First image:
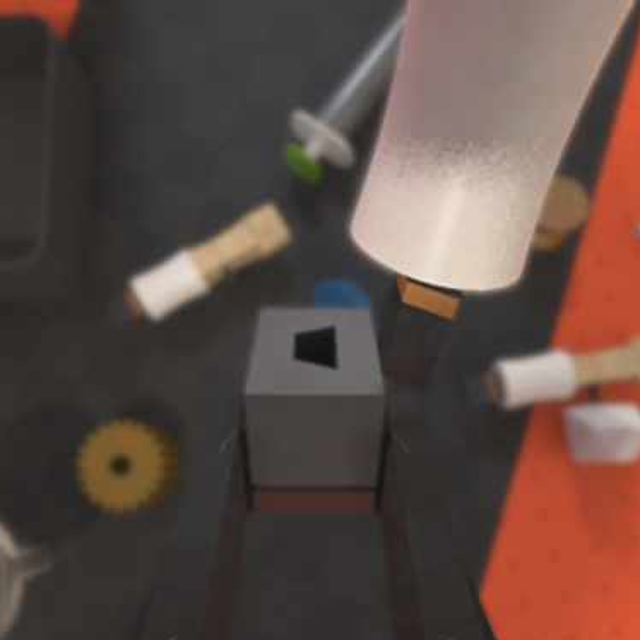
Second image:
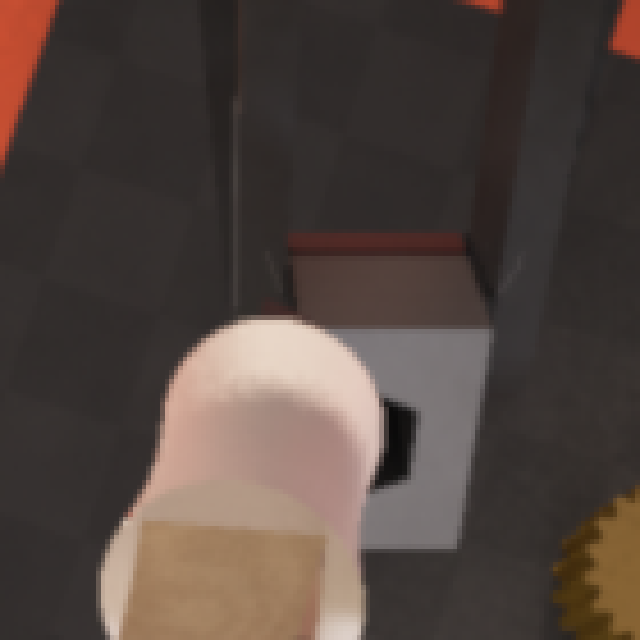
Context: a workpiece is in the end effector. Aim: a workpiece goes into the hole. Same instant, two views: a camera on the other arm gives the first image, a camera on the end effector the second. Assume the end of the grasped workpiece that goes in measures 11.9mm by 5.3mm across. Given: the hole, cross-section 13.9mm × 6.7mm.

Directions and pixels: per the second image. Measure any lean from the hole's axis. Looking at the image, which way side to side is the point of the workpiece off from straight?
Right
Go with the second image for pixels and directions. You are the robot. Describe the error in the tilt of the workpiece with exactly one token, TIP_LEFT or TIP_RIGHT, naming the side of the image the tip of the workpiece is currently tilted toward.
TIP_RIGHT
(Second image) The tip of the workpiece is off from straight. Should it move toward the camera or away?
toward
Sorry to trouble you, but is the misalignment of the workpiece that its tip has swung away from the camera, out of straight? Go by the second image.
Yes
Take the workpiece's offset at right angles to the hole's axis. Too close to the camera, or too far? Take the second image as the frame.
Too close.
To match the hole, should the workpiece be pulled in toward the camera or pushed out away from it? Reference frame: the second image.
Pushed out
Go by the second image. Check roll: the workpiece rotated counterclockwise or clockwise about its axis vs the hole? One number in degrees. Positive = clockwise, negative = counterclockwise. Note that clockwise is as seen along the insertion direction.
0.0
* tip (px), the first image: (397, 361)
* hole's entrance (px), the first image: (315, 346)
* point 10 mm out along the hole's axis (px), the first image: (315, 284)
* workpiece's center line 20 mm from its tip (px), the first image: (447, 207)
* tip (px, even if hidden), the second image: (289, 357)
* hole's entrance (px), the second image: (382, 445)
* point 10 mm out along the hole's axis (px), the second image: (393, 498)
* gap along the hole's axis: 5.0 mm
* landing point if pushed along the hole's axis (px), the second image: (287, 332)
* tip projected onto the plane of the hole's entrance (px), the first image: (394, 393)
